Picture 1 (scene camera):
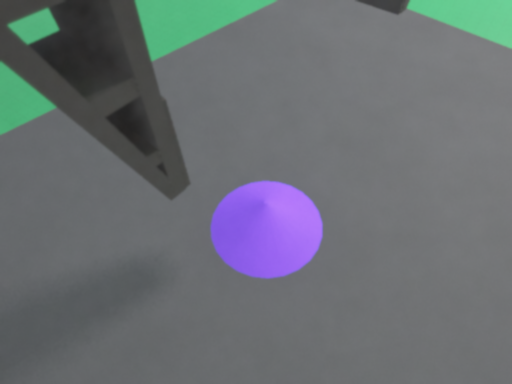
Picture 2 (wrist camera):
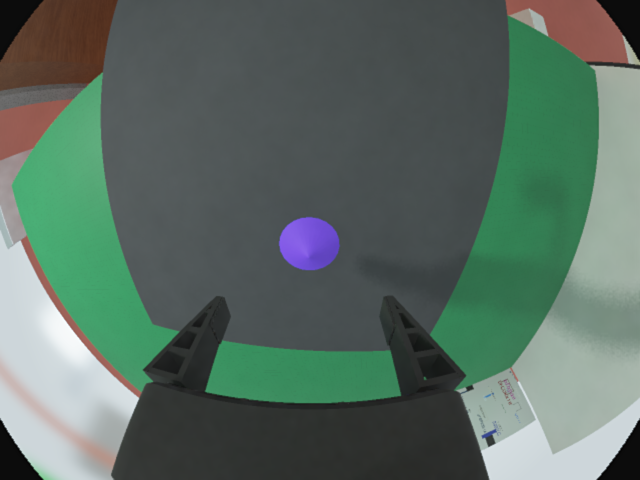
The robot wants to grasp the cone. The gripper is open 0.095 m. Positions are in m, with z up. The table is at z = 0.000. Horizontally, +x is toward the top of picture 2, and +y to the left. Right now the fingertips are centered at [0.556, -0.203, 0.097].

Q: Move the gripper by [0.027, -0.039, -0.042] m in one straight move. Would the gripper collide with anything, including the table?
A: No
